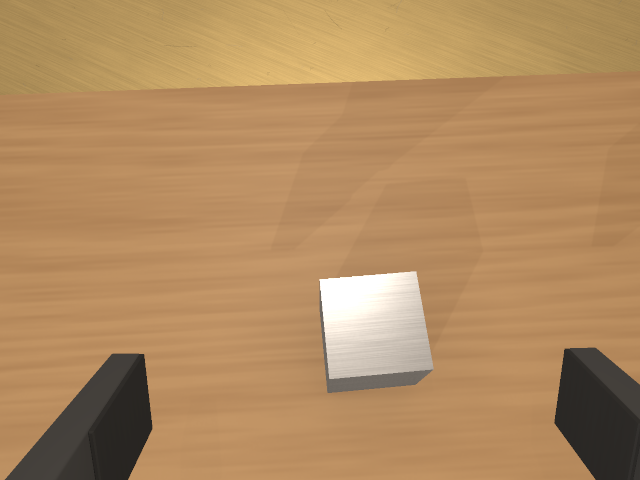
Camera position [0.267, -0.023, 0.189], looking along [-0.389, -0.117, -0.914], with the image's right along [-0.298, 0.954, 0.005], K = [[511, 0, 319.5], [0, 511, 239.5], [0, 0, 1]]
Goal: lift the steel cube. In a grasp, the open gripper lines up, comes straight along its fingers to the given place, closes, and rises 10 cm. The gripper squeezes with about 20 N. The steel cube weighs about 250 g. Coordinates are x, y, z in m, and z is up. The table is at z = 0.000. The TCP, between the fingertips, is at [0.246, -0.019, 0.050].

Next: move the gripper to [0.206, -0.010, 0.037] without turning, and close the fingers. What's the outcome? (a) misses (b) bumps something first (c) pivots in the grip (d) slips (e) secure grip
e

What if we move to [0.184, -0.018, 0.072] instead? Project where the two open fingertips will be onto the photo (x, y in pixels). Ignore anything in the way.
[226, 156] and [623, 152]

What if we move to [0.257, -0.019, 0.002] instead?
[177, 443] and [494, 438]

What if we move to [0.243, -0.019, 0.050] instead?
[153, 380] and [560, 375]
